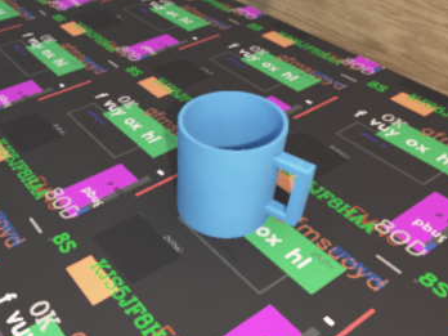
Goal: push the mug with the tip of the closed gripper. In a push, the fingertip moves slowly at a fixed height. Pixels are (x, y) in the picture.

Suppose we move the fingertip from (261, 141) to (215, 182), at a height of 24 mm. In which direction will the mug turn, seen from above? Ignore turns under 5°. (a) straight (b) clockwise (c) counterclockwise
c
